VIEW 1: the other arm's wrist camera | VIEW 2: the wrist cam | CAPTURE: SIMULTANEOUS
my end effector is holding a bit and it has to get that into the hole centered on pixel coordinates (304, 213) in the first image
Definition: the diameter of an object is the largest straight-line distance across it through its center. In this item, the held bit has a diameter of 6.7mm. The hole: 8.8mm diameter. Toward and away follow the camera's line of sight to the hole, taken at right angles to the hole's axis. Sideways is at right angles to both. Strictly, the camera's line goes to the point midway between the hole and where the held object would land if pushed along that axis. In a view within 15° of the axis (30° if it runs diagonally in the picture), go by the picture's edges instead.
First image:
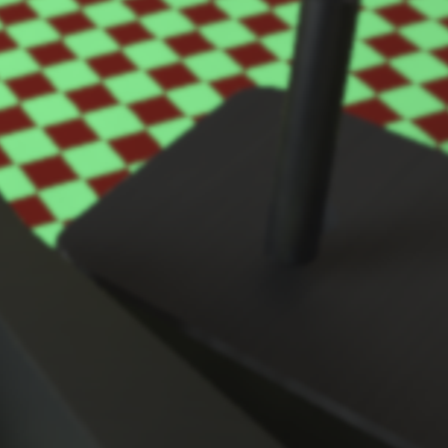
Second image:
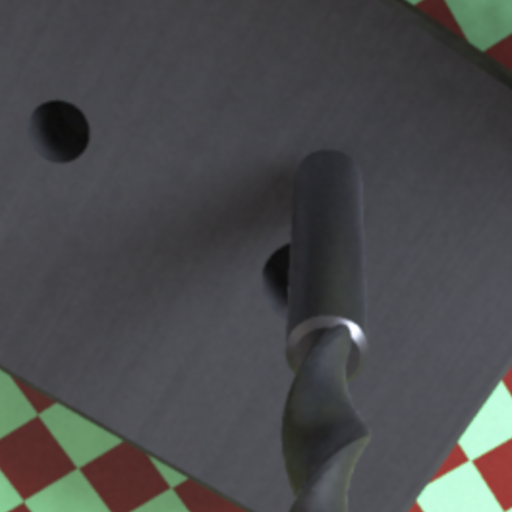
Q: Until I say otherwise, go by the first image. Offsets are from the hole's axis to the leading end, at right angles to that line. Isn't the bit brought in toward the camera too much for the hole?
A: Yes

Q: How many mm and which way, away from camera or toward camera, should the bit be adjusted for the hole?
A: 11.2 mm away from the camera.

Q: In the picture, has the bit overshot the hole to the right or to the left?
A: It has overshot to the left.

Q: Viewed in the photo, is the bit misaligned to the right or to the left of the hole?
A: Left

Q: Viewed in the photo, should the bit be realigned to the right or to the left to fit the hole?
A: Right

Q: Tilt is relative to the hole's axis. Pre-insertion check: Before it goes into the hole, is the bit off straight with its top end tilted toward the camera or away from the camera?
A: Its top end is tilted 14° away from the camera.

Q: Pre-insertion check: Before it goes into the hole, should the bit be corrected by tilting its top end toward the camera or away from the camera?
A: Its top end should be tilted 14° toward the camera.

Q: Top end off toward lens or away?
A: away

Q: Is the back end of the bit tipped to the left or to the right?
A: left

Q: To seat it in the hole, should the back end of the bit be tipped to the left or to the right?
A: right

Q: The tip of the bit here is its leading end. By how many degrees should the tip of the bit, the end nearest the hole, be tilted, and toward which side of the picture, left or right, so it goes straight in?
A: 2° to the left
